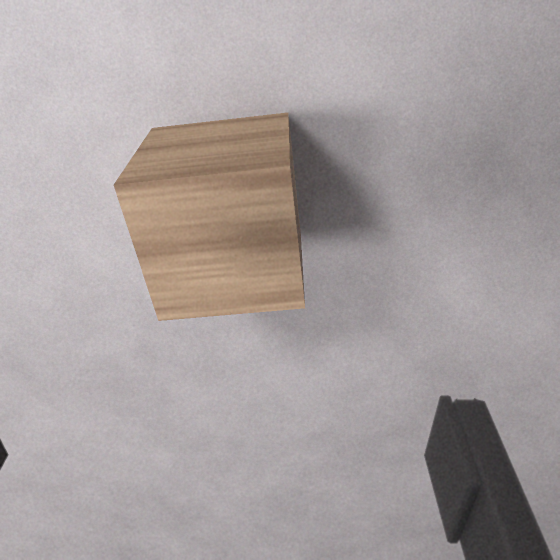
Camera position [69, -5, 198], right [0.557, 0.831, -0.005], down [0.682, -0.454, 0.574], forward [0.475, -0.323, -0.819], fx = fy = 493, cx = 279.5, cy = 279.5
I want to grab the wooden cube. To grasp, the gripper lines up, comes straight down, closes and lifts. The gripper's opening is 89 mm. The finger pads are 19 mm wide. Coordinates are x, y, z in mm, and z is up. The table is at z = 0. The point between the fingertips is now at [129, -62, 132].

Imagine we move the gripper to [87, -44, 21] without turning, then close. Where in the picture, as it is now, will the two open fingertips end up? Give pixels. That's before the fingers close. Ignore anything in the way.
[83, 69] and [348, 69]

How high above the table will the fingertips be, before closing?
21 mm

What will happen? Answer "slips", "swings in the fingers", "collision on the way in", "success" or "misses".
misses
